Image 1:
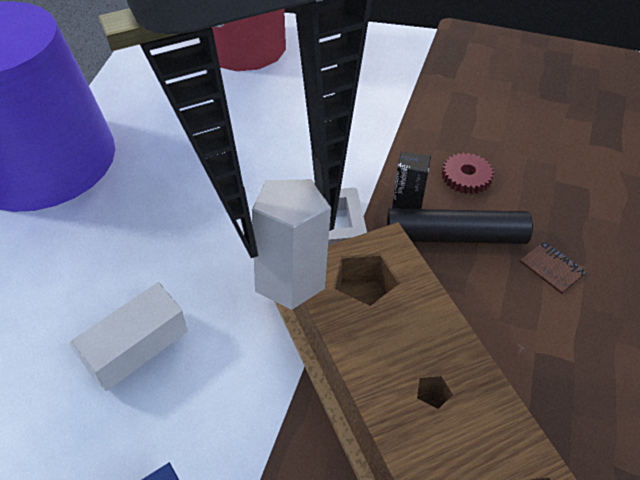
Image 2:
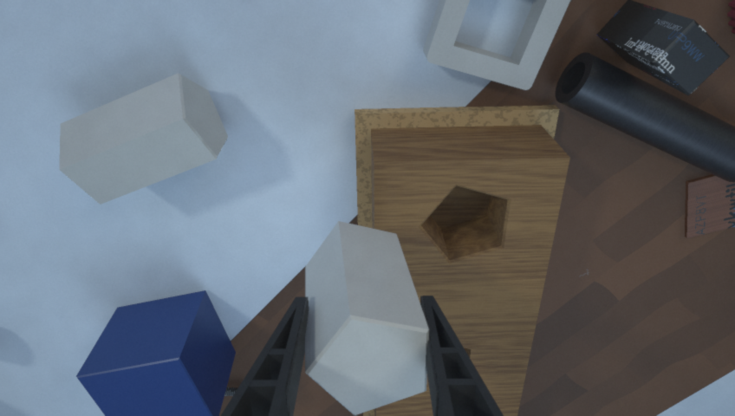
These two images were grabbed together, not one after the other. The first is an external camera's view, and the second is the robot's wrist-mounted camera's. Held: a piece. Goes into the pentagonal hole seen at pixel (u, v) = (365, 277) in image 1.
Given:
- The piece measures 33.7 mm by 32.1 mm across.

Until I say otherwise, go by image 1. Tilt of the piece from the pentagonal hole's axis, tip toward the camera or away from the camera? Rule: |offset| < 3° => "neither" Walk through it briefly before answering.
Tip at [289, 282]
50 mm back along its center line: [290, 204]
If it were straight, that would be at [285, 213]
The difference has a component of 9.7 px away from the camera
At about 1.71 px/mm, that's 9.7 / 1.71 = 5.7 mm
Its rear end leans asin(5.7 / 50) = 7° that way, so its tip points toward the camera
=> Toward
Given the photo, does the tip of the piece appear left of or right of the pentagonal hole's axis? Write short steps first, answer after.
Tip at [289, 282], pentagonal hole at [365, 277]
Gap along the axis ≈ 20.1 mm
Pushed straight in, it lands at [290, 305]
Its miss has a component of 74.0 px left
Scale that way ≈ 1.91 px/mm
Offset = 74.0 / 1.91 = 38.7 mm
=> Left
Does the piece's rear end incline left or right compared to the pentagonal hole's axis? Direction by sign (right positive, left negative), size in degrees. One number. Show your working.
Tip at [289, 282]
50 mm back along its center line: [290, 204]
If it were straight, that would be at [285, 213]
The difference has a component of 4.5 px right
At about 2.32 px/mm, that's 4.5 / 2.32 = 1.9 mm
Its rear end leans asin(1.9 / 50) = 2° that way, so its tip points left
=> 2
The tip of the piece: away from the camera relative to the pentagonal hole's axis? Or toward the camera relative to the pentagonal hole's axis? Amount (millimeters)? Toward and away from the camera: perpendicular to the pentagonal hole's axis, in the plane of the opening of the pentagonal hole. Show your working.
Image 1: tip at [289, 282], pentagonal hole at [365, 277]
Image 2: tip at [355, 261], pentagonal hole at [467, 225]
Let g be the gap along the axis, d the offset away from image 1's camera, and s the offset to the right in image 1
s ≈ -38.8 mm
In image 1 it looks -6.6 mm out along the axis: 0.6 g + 0.8 d + 0.08 s = -6.6
In image 2 it looks -1.0 mm out along the axis: 0.56 g - 0.56 d + 0.6 s = -1.0
Solving: g = 20.2 mm, d = -19.5 mm
=> Toward, 19.5 mm
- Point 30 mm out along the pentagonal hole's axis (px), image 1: [369, 241]
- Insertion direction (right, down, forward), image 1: [0.00, 0.64, 0.77]
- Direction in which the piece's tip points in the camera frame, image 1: [-0.05, 0.72, 0.69]
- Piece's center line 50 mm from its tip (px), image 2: [372, 359]
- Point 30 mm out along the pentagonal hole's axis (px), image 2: [485, 272]
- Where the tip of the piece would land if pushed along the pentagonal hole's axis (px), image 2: [355, 230]
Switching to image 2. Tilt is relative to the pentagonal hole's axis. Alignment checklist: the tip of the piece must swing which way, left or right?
right
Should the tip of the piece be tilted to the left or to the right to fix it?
The tip should be tilted to the right.
